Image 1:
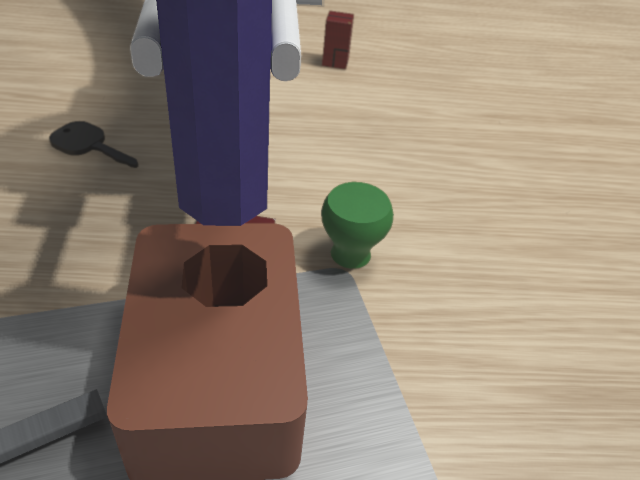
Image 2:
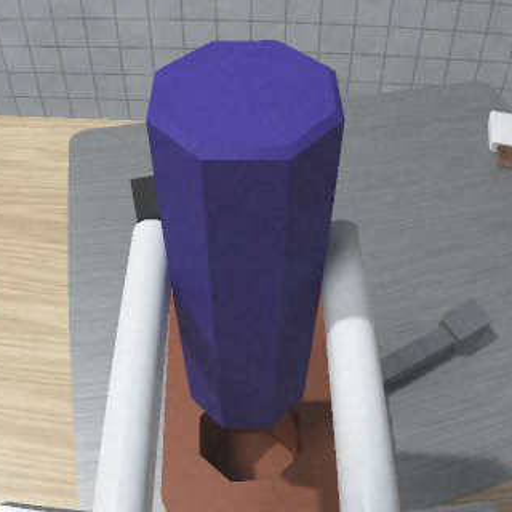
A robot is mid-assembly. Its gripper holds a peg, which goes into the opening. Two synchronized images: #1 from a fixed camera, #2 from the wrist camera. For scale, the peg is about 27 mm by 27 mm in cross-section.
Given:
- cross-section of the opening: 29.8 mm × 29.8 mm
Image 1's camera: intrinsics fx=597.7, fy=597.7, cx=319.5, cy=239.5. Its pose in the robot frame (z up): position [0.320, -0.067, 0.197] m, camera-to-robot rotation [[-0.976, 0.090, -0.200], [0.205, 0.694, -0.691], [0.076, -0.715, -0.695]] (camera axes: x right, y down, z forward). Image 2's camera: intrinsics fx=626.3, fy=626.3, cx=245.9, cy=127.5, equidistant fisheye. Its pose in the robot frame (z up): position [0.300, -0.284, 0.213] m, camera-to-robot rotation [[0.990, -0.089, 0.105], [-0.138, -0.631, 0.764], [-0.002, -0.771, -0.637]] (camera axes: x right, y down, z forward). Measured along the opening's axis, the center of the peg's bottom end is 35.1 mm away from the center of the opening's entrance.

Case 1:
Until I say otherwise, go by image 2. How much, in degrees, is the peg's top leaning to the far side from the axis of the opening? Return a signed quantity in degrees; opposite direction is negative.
-1.0

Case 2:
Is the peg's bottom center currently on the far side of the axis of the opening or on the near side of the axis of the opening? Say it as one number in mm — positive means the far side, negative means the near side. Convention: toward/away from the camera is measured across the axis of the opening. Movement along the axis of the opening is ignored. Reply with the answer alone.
0.2
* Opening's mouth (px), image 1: (225, 274)
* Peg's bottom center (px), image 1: (224, 199)
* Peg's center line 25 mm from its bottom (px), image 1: (221, 132)
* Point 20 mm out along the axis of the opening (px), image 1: (223, 233)
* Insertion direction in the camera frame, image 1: [-0.08, 0.71, 0.70]
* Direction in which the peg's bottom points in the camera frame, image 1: [-0.08, 0.73, 0.68]
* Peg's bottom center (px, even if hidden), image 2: (247, 380)
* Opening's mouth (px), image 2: (250, 434)
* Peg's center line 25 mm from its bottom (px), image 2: (246, 329)
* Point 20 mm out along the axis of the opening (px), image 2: (250, 406)
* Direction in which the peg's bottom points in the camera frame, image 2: [0.00, 0.76, 0.65]
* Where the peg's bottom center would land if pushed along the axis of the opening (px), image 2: (247, 433)
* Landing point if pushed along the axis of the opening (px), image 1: (227, 274)
